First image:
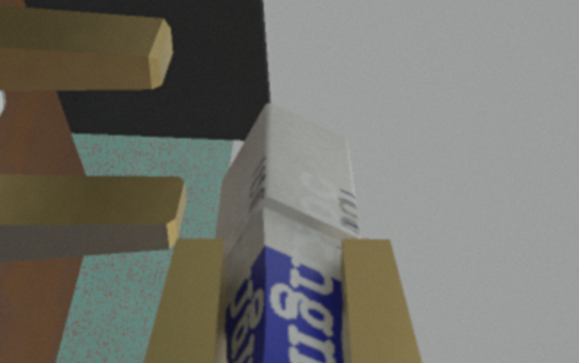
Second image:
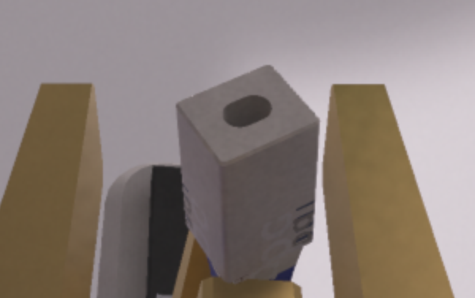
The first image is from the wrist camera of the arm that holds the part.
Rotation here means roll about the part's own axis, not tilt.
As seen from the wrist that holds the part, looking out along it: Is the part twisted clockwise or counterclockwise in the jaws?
Clockwise
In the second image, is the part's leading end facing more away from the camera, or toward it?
Toward
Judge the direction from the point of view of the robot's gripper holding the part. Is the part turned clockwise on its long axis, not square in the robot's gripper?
Yes
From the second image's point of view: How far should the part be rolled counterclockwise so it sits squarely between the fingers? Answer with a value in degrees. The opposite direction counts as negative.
-28
